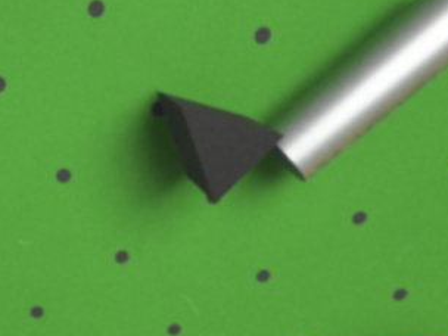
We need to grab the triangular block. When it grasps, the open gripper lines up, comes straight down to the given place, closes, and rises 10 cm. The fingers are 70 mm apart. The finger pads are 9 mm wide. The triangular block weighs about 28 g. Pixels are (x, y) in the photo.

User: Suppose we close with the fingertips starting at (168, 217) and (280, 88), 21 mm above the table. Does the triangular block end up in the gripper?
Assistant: Yes
